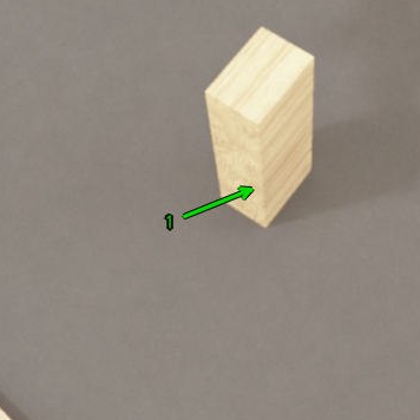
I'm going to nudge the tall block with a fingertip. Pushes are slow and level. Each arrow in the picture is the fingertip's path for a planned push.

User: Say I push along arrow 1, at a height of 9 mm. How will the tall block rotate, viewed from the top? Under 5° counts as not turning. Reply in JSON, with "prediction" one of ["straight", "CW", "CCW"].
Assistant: {"prediction": "straight"}
